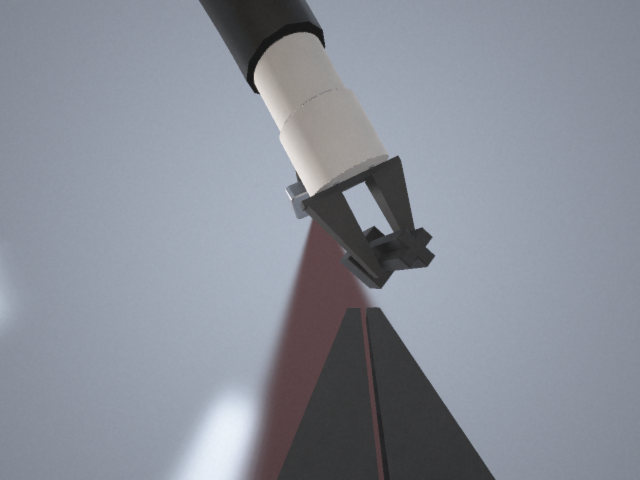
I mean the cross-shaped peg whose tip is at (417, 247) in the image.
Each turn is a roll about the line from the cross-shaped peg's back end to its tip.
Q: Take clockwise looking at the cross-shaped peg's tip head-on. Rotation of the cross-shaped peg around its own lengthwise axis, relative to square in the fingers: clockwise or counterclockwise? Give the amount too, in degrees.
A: 21° counterclockwise
